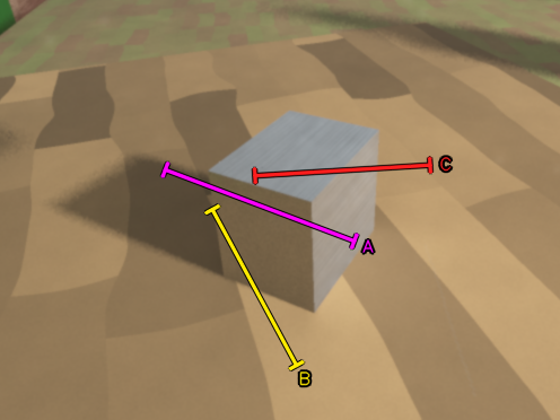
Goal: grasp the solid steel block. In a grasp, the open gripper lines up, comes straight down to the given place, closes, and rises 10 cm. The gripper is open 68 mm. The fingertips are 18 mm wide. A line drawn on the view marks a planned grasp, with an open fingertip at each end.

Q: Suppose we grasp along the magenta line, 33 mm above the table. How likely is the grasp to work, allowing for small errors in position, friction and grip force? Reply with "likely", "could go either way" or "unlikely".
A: likely
